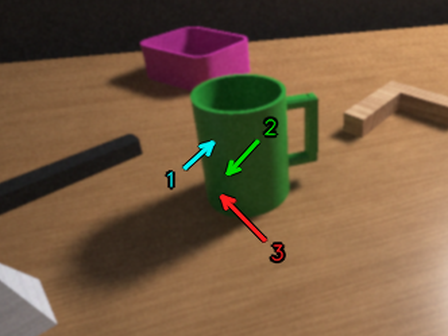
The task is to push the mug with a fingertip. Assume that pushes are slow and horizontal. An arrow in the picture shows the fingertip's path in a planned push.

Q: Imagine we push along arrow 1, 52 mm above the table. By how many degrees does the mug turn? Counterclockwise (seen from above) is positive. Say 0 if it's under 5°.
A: -25
